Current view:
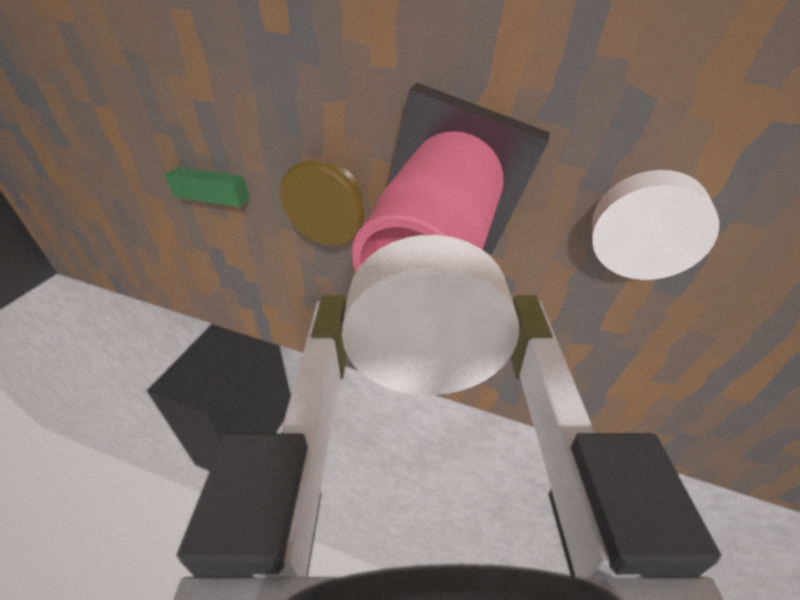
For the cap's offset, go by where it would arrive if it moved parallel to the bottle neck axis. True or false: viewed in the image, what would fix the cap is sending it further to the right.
False

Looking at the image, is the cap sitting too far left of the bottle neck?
No

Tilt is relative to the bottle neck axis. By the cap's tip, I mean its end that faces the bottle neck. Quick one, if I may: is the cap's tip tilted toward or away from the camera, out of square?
Away

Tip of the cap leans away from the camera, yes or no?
Yes

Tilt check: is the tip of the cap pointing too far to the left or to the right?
left

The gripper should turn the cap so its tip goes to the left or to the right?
So the tip goes to the right.

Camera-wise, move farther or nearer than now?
Farther

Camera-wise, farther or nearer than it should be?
Nearer
